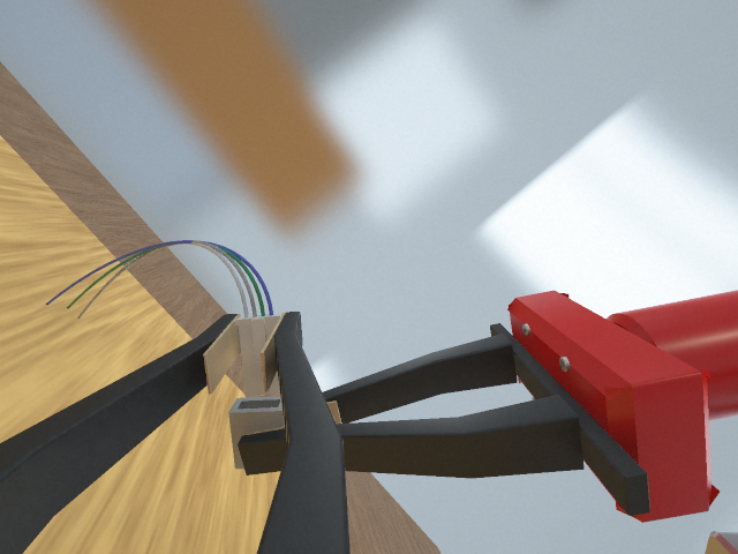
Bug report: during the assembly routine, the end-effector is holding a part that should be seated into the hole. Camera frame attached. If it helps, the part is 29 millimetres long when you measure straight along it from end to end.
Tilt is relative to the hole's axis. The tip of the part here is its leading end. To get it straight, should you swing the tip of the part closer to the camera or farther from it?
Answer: farther
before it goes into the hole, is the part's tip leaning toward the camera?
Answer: yes
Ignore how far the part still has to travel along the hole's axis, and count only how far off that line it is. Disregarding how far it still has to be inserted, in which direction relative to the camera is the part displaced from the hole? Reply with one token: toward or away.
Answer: toward
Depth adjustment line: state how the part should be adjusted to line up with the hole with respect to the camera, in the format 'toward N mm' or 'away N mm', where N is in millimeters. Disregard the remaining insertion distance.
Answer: away 4 mm
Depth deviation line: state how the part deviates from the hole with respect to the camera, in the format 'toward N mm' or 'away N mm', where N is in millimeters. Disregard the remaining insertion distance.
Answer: toward 4 mm
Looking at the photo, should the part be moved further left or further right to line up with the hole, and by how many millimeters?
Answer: Further left, 3 mm
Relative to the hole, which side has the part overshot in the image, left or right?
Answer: Right
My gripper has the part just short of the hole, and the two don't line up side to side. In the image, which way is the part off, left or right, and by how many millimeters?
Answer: Right, 3 mm
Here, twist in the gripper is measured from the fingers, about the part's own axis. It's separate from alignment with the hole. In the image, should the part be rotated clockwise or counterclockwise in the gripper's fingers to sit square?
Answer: clockwise
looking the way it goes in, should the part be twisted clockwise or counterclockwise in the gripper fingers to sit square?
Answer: clockwise
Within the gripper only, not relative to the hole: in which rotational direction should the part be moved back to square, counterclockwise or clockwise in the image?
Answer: Clockwise
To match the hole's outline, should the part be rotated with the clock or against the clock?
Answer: with
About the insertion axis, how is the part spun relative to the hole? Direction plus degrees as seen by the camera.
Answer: CCW 5°
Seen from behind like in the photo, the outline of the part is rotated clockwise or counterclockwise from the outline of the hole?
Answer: counterclockwise
